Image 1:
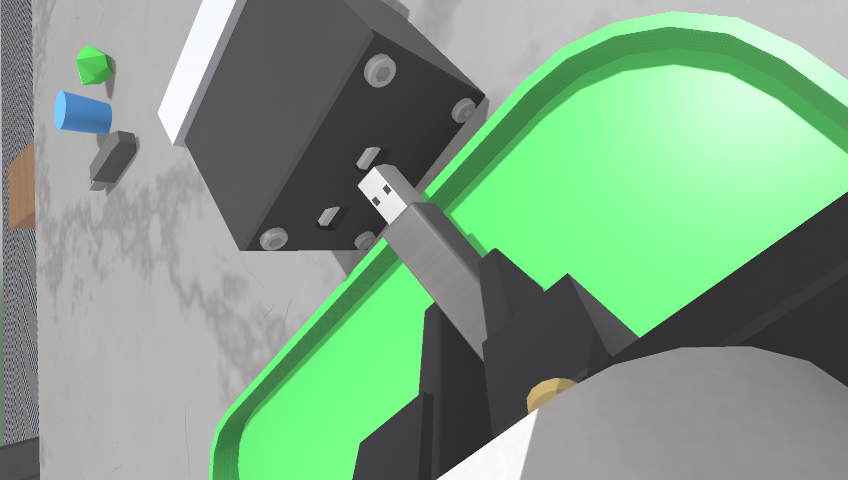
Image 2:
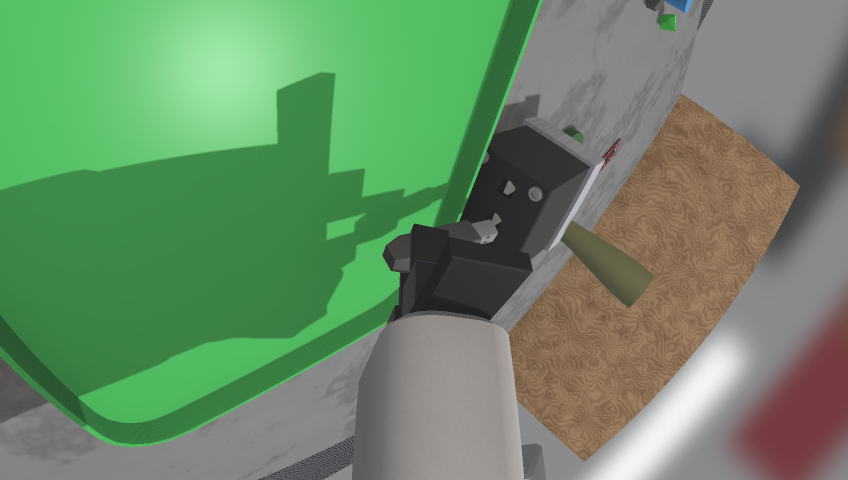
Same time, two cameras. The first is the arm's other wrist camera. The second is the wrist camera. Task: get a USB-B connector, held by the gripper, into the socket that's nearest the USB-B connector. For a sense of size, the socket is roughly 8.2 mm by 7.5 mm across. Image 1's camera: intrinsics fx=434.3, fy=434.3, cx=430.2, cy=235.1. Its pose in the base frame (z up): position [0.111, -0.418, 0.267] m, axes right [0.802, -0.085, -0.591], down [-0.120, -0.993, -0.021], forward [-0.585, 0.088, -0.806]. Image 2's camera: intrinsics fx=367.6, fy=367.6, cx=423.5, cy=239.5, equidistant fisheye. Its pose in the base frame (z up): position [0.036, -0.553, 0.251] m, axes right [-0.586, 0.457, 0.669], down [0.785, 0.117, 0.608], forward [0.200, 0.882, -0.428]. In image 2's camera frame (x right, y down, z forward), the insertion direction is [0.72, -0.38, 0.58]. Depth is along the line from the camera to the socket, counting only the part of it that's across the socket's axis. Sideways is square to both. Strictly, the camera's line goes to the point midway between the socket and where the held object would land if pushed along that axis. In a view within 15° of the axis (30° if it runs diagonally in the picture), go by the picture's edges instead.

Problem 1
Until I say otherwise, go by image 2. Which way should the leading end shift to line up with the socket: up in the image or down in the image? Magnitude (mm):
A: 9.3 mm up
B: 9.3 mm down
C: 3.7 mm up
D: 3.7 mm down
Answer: C
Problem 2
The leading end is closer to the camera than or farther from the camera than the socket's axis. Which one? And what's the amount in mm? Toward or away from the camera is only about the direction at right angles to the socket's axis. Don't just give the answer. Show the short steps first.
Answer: Image 2: leading end at (491, 231), socket at (493, 220)
Image 1: leading end at (374, 176), socket at (371, 160)
Let g be the gap along the axis, d the offset away from image 2's camera, and s the offset downward in image 2
s ≈ 3.7 mm
In image 2 it looks 3.3 mm out along the axis: 0.69 g + 0.72 d - 0.01 s = 3.3
In image 1 it looks -1.7 mm across the axis (right is positive): 1.0 d = -1.7
Solving: g = 6.6 mm, d = -1.7 mm
Answer: Closer, 1.7 mm
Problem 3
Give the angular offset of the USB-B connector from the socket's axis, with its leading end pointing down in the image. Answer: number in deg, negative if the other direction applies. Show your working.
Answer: Leading end at (491, 231)
50 mm back along its center line: (393, 257)
If it were straight, that would be at (407, 281)
The difference has a component of 28.6 px up in the image
At about 2.71 px/mm, that's 28.6 / 2.71 = 10.6 mm
Its tail end leans asin(10.6 / 50) = 12° that way, so its leading end points down in the image
Answer: 12
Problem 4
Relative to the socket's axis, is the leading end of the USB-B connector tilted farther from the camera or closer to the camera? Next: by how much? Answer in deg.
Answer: Closer, 2°
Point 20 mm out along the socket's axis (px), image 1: (418, 221)
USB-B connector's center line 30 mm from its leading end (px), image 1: (463, 283)
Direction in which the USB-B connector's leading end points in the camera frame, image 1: [-0.63, -0.75, 0.22]
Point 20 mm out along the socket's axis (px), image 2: (465, 236)
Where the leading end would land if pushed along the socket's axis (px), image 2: (499, 225)
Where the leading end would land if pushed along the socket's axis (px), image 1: (359, 157)
